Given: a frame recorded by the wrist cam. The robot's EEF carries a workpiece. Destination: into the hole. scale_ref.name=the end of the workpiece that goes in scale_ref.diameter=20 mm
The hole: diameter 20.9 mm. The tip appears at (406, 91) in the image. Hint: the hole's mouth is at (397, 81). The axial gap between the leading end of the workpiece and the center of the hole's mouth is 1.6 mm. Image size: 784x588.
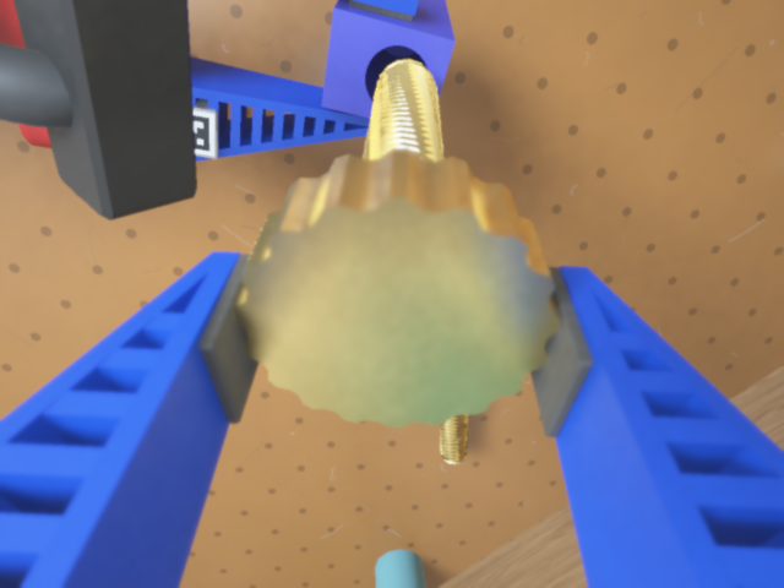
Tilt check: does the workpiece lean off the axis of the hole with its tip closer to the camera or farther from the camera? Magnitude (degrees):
0 degrees
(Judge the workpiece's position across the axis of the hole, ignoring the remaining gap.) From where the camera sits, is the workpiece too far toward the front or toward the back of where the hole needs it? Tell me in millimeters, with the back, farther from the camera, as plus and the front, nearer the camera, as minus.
+2.5 mm
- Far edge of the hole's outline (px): (395, 113)
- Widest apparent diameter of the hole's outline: 68 px
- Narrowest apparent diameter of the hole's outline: 64 px
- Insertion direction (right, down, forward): [0.03, -0.68, 0.74]
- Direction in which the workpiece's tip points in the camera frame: [0.03, -0.68, 0.74]
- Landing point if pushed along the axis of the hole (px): (406, 89)
